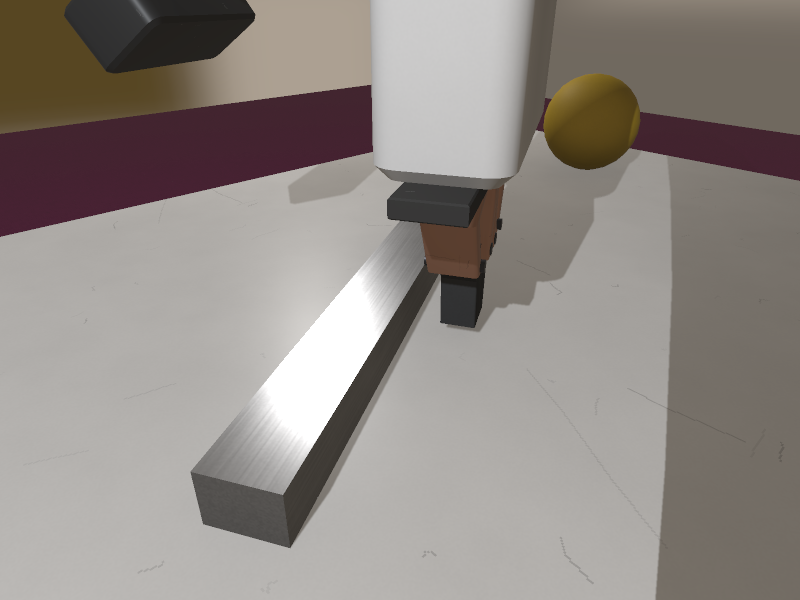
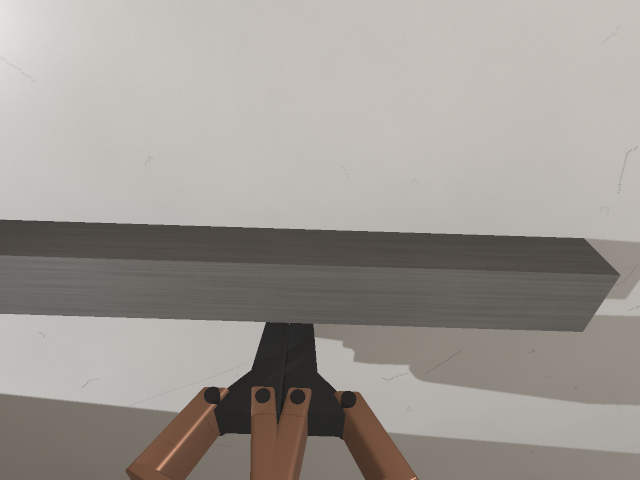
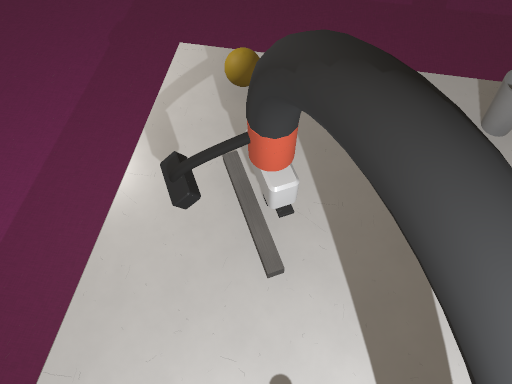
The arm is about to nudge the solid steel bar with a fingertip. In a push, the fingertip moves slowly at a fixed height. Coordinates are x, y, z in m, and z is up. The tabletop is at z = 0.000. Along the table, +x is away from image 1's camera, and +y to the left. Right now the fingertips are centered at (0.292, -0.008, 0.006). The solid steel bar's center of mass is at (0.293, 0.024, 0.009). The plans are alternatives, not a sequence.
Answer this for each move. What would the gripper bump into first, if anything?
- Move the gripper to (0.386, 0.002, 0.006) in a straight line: The solid steel bar
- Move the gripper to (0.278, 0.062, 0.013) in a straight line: The solid steel bar
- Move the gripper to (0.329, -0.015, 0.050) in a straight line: Nothing
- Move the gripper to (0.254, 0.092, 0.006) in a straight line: The solid steel bar
